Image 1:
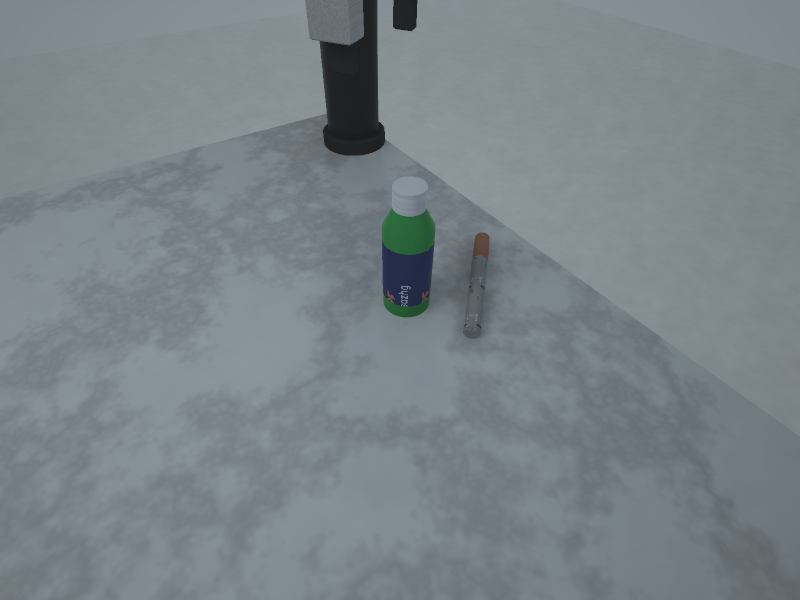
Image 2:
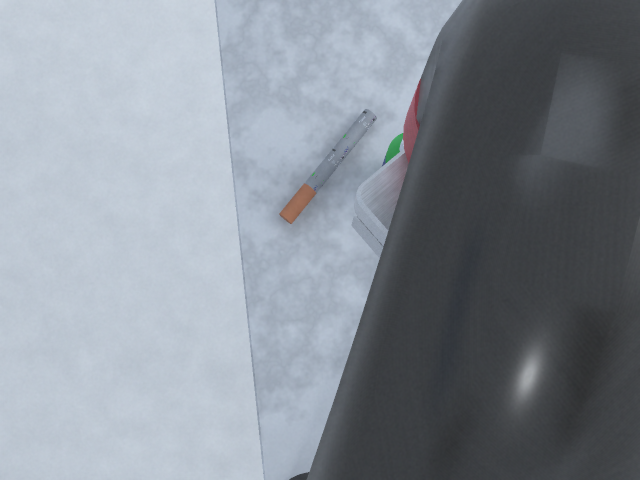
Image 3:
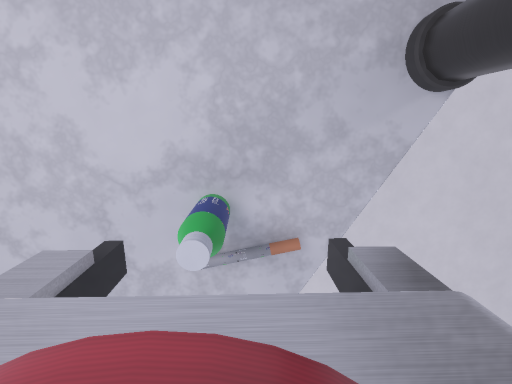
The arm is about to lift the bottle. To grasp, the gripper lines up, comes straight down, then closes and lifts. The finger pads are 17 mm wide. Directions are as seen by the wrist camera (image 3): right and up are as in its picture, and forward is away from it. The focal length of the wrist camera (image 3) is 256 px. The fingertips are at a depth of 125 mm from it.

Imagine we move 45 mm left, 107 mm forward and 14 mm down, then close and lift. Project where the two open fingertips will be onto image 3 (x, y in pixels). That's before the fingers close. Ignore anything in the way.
[136, 241] and [244, 240]

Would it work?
Yes.
